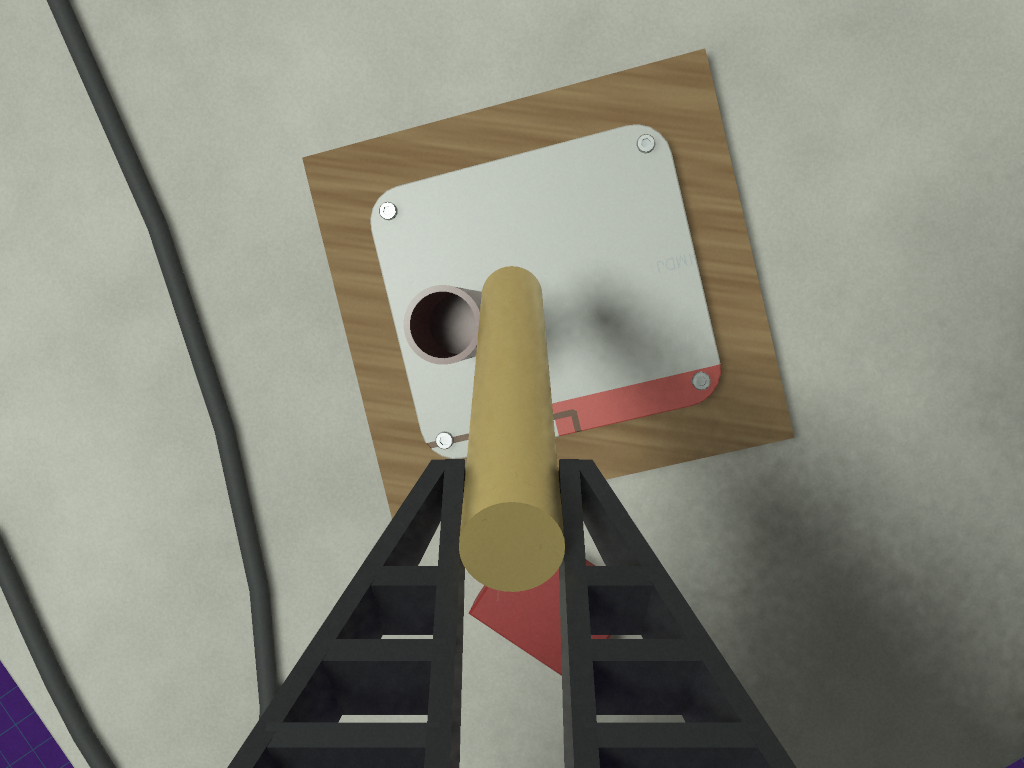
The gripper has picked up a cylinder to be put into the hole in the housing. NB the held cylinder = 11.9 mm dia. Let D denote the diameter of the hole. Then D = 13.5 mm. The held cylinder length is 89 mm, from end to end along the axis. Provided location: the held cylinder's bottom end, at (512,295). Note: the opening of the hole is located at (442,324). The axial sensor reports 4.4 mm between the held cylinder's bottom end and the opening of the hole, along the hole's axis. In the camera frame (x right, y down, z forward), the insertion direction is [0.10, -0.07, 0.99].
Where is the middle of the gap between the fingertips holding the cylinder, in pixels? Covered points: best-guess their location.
(511,477)
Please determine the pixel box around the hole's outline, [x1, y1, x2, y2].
[410, 291, 475, 358]
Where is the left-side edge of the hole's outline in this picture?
(409,324)
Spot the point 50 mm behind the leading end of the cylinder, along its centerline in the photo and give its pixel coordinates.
(512,403)
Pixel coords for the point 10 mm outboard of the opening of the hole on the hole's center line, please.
(433,325)
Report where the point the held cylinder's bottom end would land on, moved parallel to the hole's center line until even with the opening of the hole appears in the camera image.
(514,295)
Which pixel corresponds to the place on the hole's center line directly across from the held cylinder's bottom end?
(438,325)
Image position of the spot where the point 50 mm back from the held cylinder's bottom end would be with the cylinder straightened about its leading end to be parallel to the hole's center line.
(476,288)
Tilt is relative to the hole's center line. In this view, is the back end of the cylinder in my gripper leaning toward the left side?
No
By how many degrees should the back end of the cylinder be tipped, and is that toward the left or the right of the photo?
6°, toward the left.
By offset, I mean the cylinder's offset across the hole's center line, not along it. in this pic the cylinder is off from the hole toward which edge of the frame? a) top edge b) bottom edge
a
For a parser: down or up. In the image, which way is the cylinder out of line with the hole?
up
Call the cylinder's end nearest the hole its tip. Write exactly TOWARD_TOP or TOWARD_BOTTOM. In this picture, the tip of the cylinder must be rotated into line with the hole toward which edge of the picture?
TOWARD_BOTTOM
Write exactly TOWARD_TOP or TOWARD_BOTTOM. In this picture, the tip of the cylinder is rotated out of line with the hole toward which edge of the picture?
TOWARD_TOP
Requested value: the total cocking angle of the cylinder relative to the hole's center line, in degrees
21°
